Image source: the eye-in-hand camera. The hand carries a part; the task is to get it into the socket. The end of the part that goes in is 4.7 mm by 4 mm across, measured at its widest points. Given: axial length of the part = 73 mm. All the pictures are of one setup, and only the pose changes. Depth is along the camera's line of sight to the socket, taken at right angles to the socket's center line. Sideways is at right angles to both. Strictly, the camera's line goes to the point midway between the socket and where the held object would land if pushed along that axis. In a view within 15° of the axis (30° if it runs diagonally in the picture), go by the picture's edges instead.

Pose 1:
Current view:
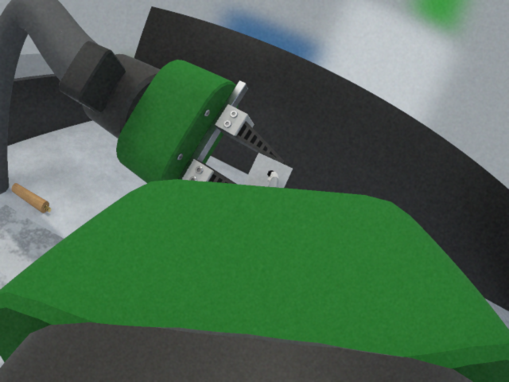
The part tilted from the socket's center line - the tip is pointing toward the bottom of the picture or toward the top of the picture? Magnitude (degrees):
up, 19°
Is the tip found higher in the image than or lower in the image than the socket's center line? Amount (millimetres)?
lower, 1 mm
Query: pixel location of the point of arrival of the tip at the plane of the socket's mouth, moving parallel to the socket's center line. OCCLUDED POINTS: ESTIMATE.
(273, 174)
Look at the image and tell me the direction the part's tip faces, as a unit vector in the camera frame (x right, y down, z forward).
[0.09, -0.32, 0.94]

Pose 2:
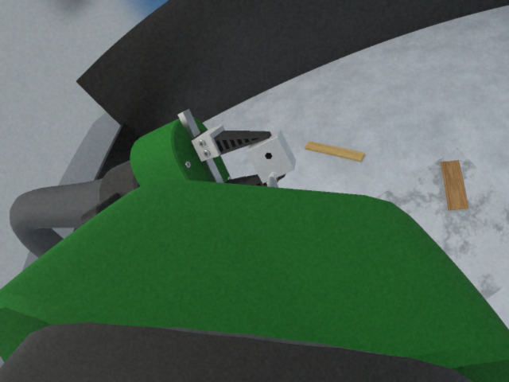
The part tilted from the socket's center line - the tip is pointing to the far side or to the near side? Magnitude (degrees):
far side, 9°
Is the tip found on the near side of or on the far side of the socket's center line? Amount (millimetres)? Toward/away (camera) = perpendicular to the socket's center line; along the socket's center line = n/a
far side, 7 mm
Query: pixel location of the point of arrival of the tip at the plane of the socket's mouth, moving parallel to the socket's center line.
(275, 168)
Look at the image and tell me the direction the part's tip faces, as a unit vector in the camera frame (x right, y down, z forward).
[0.09, -0.32, 0.94]

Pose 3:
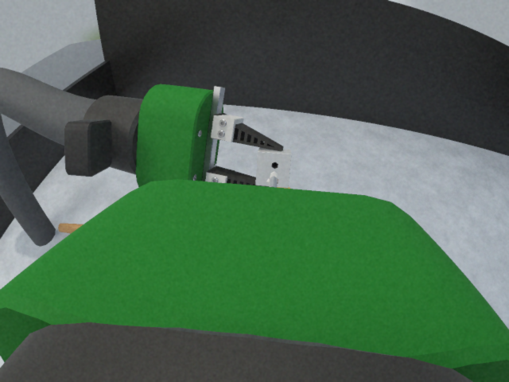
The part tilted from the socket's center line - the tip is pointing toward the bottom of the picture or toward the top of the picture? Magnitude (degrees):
0°
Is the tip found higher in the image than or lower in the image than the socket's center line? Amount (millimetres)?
0 mm
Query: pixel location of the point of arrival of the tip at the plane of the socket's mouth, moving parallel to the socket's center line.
(274, 165)
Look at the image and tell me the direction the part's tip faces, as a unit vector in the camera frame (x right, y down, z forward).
[0.09, -0.32, 0.94]

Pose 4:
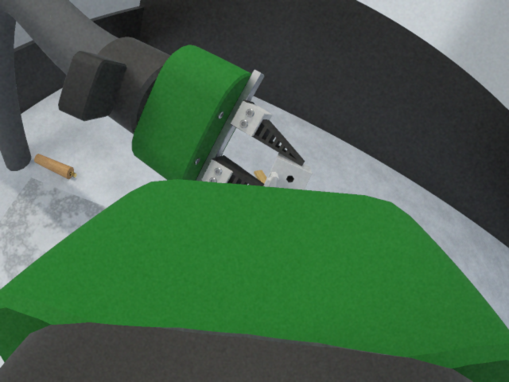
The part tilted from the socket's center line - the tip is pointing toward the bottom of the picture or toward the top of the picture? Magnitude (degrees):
up, 1°
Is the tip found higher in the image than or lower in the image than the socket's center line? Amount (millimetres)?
higher, 3 mm
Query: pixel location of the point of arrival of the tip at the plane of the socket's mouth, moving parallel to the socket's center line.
(274, 174)
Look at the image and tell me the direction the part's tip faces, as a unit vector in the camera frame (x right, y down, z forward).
[0.09, -0.32, 0.94]

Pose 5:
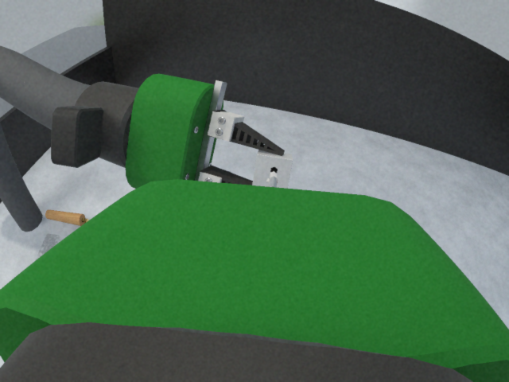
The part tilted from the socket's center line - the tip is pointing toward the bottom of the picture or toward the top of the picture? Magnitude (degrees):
0°
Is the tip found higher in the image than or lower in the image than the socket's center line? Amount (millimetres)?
0 mm
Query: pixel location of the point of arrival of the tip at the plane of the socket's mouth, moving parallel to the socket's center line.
(273, 170)
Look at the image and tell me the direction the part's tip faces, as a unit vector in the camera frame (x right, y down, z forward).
[0.09, -0.32, 0.94]

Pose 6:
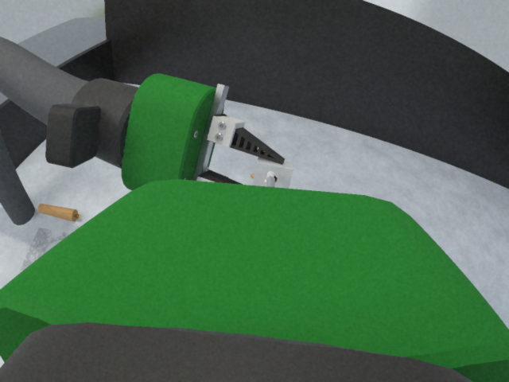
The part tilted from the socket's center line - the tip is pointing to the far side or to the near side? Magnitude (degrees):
0°
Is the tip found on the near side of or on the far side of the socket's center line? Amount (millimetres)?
near side, 5 mm
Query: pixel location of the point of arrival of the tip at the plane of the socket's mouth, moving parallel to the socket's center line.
(270, 171)
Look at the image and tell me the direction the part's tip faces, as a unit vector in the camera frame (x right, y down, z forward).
[0.06, -0.32, 0.94]

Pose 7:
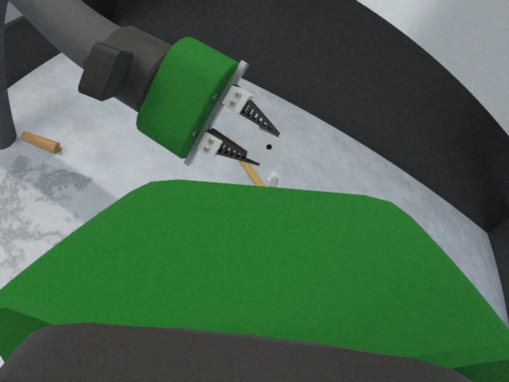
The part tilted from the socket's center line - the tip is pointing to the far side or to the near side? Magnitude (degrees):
far side, 6°
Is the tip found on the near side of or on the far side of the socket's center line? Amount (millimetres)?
far side, 4 mm
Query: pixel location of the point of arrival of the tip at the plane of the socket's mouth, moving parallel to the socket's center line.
(270, 151)
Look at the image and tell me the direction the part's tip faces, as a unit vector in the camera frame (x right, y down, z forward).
[0.09, -0.32, 0.94]

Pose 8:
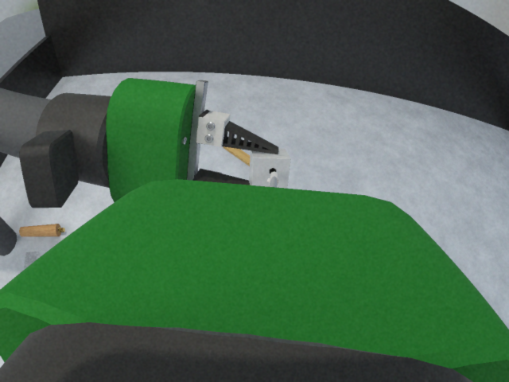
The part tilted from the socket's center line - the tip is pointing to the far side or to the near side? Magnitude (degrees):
far side, 13°
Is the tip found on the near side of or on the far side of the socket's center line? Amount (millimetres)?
0 mm
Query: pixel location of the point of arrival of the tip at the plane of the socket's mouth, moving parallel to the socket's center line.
(272, 171)
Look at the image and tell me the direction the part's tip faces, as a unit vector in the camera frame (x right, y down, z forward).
[0.09, -0.32, 0.94]
